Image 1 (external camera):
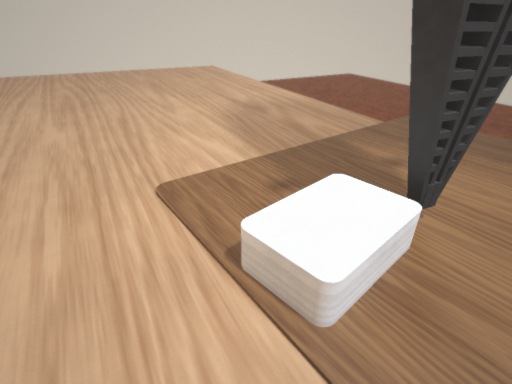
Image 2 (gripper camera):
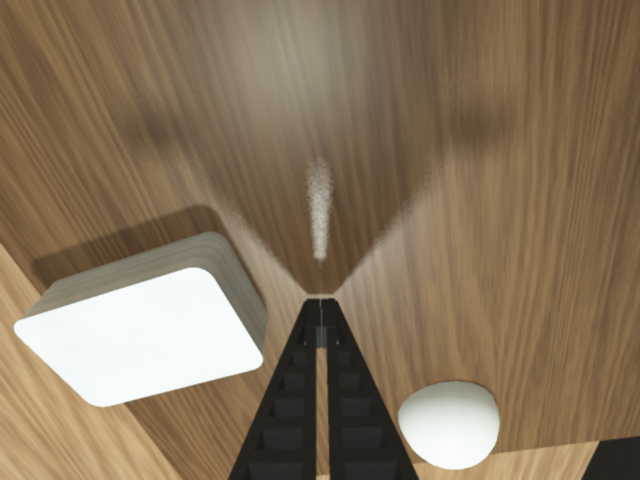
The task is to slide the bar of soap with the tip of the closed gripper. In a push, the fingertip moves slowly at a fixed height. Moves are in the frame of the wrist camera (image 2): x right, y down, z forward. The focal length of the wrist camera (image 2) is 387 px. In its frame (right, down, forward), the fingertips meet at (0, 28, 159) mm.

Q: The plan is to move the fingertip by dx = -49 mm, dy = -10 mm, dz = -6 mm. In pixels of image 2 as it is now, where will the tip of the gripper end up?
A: (195, 286)

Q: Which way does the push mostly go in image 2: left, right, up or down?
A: left

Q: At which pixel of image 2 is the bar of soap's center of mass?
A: (153, 323)

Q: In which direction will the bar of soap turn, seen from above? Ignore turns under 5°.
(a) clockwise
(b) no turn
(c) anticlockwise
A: c

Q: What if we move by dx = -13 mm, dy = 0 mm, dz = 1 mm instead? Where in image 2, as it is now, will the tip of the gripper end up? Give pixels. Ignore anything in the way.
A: (290, 308)

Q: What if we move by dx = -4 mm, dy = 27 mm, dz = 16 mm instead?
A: (311, 362)

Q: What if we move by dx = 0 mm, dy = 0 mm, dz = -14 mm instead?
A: (321, 315)
